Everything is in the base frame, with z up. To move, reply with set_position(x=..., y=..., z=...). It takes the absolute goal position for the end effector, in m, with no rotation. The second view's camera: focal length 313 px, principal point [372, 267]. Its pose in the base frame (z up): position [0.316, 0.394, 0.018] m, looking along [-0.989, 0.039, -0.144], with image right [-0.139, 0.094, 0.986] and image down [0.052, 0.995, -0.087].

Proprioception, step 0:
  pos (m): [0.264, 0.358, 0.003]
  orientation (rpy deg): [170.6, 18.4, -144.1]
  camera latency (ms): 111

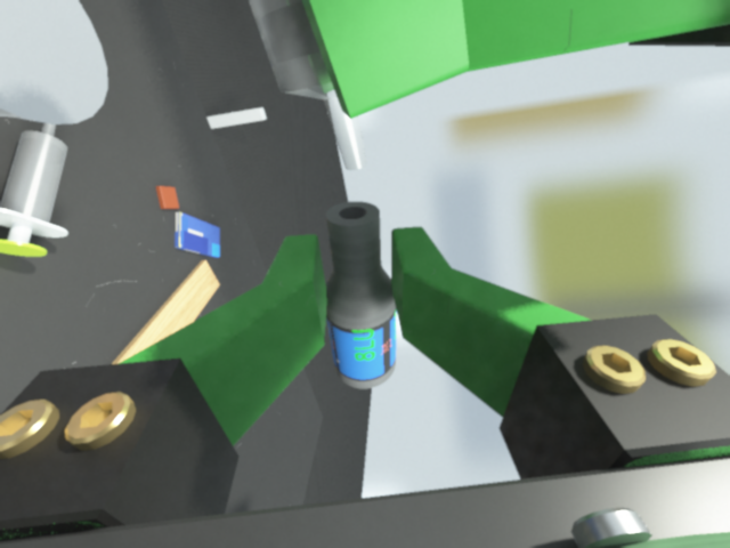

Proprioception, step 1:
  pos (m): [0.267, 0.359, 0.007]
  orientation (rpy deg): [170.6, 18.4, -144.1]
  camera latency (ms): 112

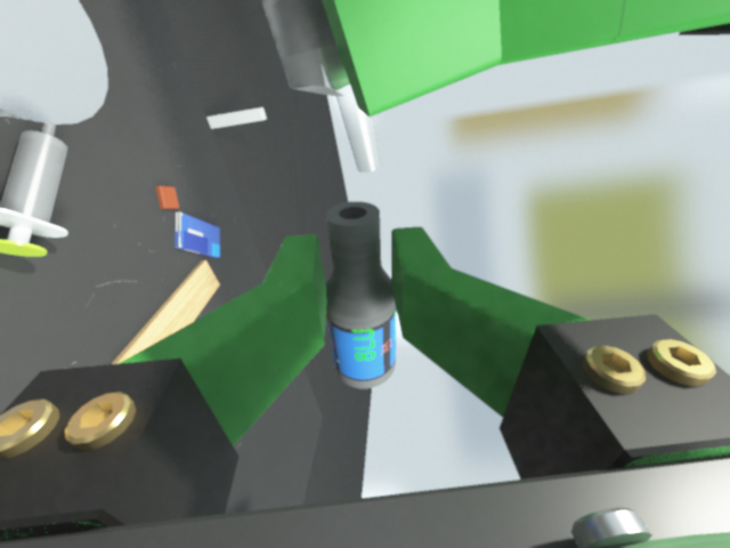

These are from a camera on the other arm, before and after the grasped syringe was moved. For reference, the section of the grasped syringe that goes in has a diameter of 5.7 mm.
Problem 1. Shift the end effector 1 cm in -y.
set_position(x=0.267, y=0.349, z=0.007)
